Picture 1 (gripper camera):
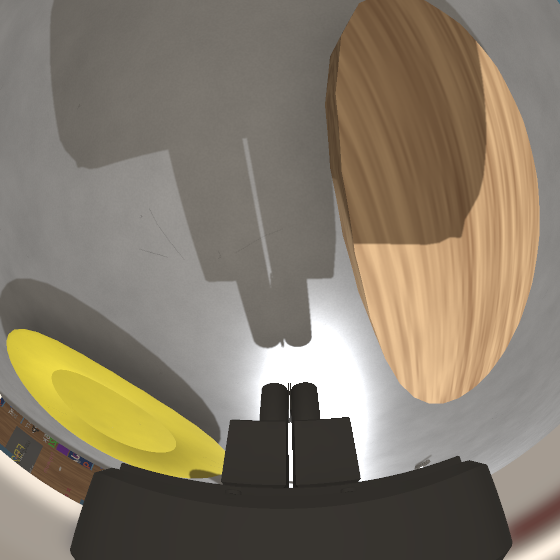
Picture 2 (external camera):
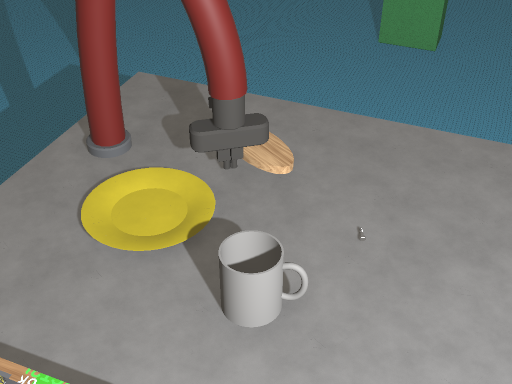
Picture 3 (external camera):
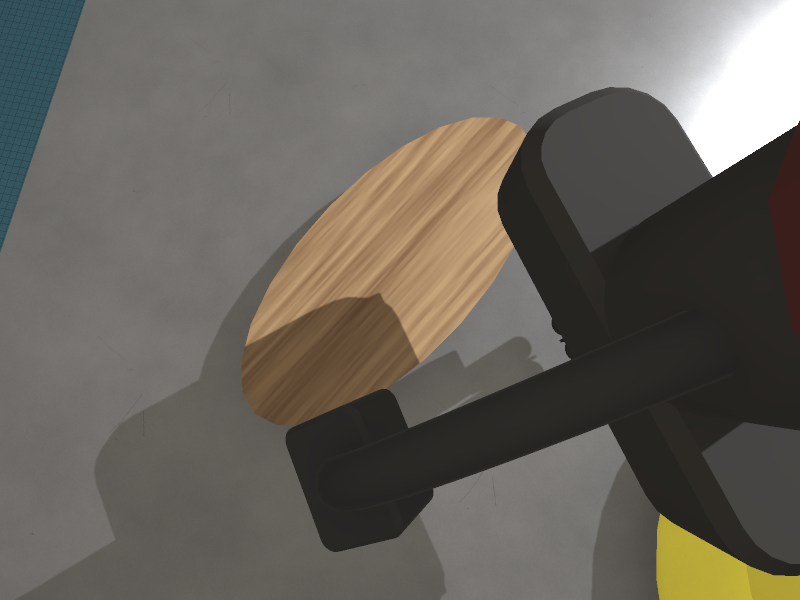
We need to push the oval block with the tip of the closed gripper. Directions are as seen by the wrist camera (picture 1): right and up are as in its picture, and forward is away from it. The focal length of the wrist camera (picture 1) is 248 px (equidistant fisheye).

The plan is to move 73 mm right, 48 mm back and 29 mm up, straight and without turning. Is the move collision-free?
Yes.
